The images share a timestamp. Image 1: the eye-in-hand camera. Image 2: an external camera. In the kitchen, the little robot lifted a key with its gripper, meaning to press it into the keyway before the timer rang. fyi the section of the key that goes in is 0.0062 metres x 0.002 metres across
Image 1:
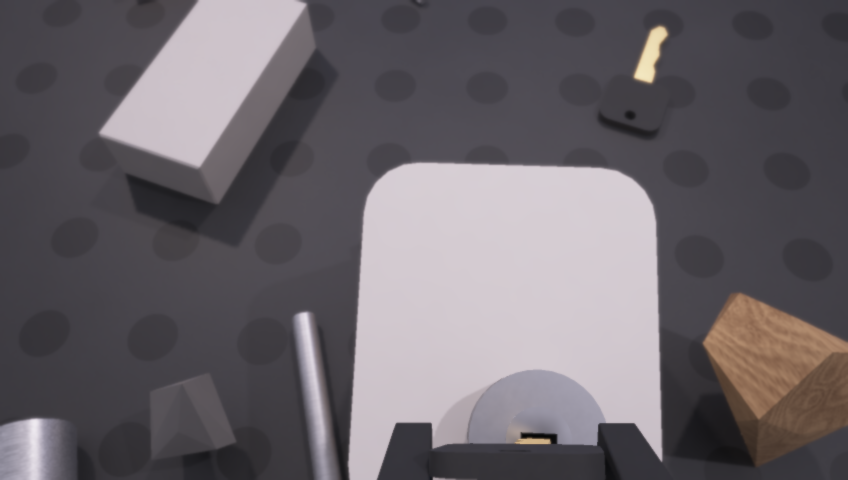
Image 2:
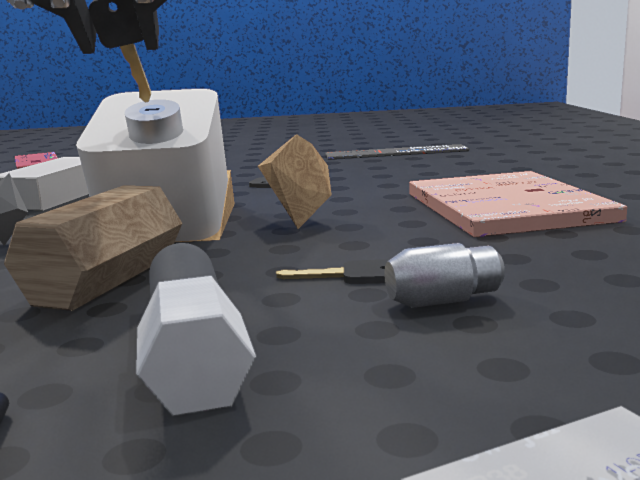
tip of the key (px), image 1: [533, 444]
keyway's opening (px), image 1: [538, 440]
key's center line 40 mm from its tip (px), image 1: [517, 461]
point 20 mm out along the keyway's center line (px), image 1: [553, 447]
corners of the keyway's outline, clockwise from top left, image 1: [520, 432], [557, 433], [557, 448], [520, 447]
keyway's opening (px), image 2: [152, 109]
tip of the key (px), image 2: [147, 101]
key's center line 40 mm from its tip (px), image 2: [116, 16]
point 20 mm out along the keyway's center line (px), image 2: [144, 68]
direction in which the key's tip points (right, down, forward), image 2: [0.19, 0.82, 0.54]
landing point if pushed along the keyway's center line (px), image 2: [148, 110]
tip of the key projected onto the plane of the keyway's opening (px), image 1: [530, 443]
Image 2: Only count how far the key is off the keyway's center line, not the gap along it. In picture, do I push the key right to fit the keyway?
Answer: Yes
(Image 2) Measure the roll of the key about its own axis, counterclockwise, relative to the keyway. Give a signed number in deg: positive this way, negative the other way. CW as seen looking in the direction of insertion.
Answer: +2
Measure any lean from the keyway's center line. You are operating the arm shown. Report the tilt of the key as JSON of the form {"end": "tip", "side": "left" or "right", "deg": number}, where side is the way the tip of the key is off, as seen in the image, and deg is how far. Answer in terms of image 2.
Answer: {"end": "tip", "side": "right", "deg": 9}
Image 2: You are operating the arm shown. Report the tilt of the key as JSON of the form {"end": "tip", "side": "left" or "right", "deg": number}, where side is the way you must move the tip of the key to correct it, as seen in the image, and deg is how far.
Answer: {"end": "tip", "side": "left", "deg": 9}
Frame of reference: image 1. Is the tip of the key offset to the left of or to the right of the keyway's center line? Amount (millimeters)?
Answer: left, 1.5 mm
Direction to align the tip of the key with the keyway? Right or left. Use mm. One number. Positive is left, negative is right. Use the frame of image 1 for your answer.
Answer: -1.5
